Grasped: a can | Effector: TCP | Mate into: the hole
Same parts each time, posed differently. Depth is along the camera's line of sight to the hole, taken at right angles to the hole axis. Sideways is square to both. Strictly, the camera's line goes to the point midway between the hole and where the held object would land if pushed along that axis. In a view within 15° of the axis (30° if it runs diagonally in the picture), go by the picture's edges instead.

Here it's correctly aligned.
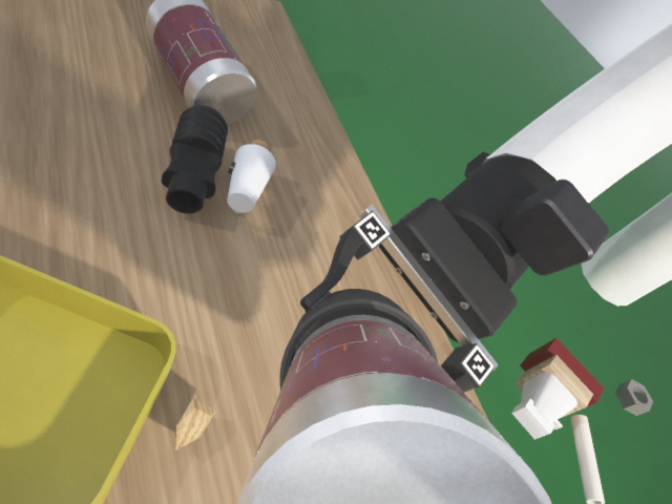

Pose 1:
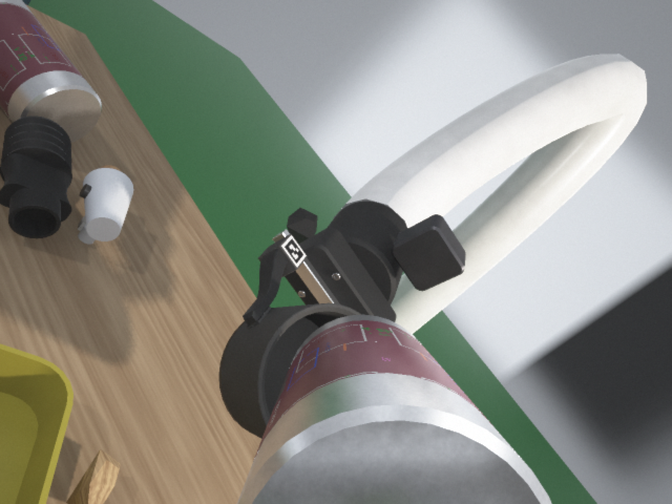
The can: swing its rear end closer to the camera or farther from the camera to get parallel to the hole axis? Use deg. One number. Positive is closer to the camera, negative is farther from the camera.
-29
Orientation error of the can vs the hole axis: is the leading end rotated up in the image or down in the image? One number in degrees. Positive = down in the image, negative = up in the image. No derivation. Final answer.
-16
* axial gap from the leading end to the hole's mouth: 25.2 mm

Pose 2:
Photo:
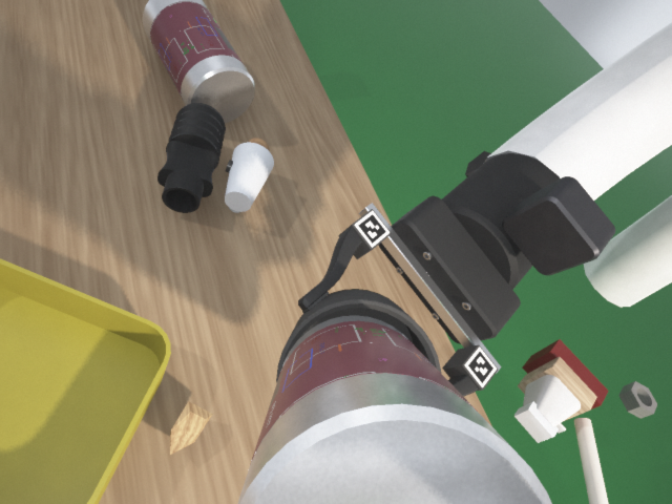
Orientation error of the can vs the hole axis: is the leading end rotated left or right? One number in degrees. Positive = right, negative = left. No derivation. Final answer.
-2
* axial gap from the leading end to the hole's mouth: 5.6 mm

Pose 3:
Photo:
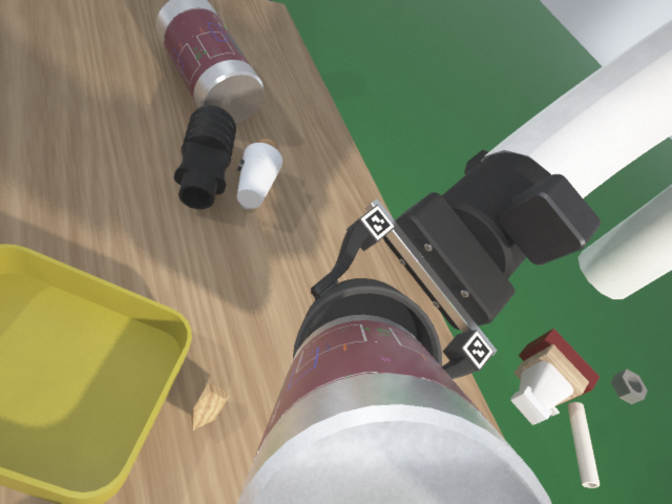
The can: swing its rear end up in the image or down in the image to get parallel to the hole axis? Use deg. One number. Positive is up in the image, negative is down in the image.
0
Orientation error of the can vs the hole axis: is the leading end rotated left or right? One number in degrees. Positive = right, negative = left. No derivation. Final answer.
0
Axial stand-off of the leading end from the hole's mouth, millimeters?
Can't tell exactly from nearly end-on: roughly 24 to 47 mm. A side view would help.

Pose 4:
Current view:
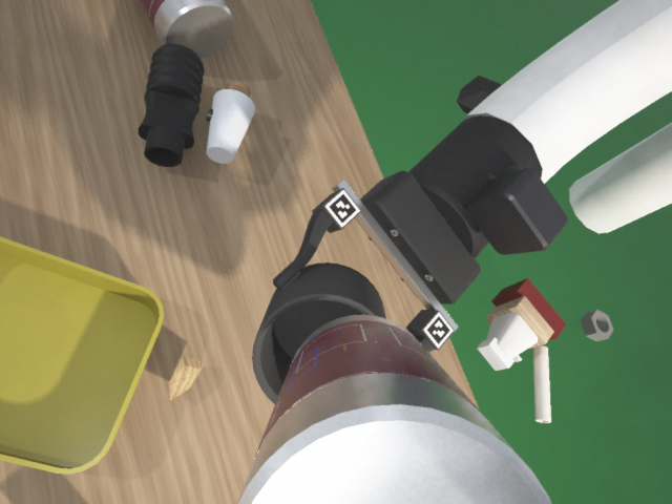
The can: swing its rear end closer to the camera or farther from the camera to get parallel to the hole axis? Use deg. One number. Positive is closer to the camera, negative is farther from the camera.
-14
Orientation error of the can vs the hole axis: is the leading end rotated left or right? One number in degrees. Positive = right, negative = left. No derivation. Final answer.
-1
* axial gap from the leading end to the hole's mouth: 36.7 mm

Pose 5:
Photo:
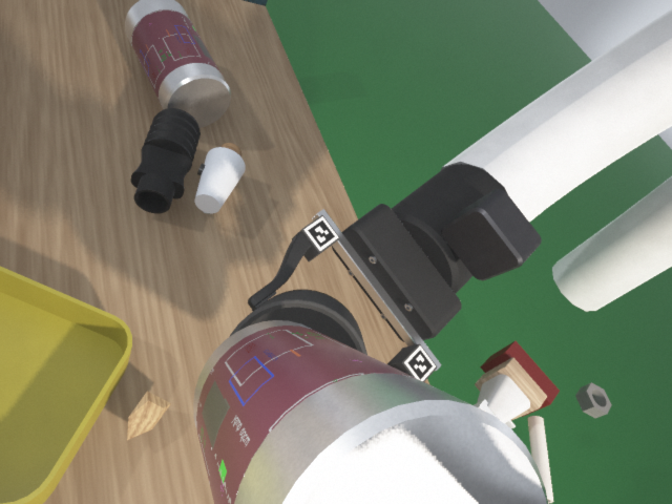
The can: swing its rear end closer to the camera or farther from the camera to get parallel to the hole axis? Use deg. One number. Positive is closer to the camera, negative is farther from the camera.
-9
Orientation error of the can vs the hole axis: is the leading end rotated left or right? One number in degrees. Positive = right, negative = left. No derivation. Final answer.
-20
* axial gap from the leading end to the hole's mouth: 29.9 mm

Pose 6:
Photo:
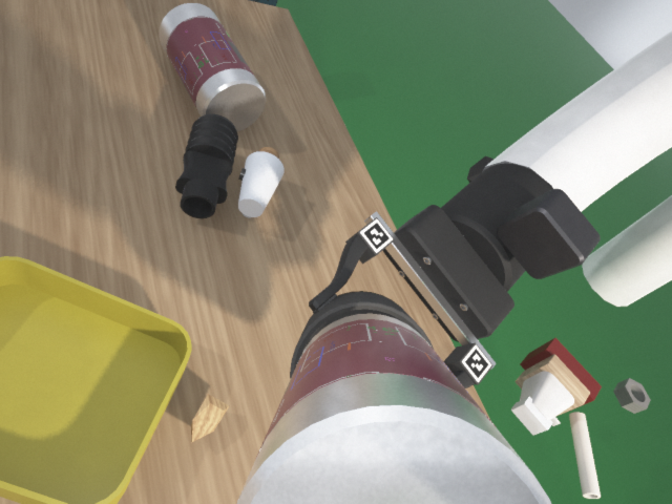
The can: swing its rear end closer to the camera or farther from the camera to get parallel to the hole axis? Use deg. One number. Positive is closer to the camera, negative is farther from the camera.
0
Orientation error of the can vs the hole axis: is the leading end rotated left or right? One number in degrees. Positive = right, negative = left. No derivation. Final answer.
+1
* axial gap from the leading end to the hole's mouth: 26.9 mm
